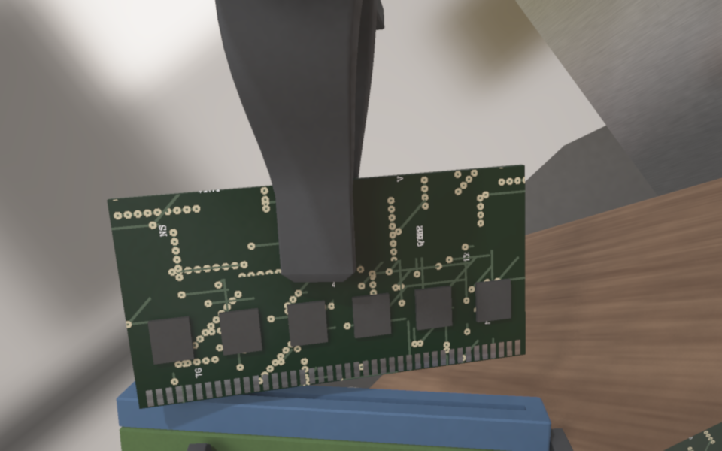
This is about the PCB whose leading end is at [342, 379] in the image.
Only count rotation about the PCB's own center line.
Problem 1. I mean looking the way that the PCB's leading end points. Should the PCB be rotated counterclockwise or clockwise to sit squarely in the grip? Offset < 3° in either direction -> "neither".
clockwise
